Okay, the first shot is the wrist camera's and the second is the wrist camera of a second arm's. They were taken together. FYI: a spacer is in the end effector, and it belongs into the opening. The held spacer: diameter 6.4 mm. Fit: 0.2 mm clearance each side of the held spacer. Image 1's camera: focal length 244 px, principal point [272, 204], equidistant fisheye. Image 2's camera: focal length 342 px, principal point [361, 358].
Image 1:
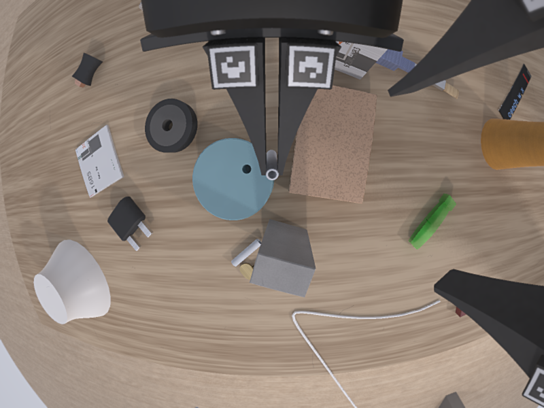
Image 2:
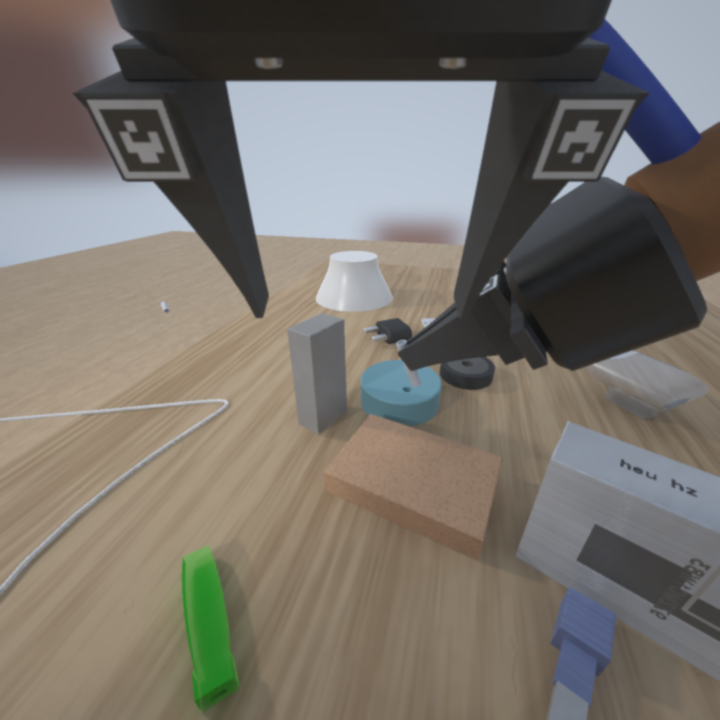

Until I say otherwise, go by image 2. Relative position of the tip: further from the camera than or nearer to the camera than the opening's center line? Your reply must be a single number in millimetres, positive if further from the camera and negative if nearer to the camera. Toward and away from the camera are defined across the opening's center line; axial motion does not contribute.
-20.7
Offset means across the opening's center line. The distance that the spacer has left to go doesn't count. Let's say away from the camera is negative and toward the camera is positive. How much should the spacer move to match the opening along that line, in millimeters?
-20.7 mm
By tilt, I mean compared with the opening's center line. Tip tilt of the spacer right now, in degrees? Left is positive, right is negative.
-21°
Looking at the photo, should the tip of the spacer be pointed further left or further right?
It should be pointed further left.
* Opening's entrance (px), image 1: [246, 169]
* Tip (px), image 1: [271, 154]
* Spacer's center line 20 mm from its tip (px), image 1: [271, 166]
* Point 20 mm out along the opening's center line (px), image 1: [241, 170]
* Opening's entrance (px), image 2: [406, 389]
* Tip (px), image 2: [416, 383]
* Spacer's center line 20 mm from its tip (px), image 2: [406, 357]
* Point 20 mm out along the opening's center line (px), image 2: [408, 365]
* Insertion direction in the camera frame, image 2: [0.01, 0.87, 0.49]
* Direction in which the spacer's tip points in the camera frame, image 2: [0.36, 0.83, 0.42]
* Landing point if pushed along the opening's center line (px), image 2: [414, 407]
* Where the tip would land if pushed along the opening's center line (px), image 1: [273, 155]
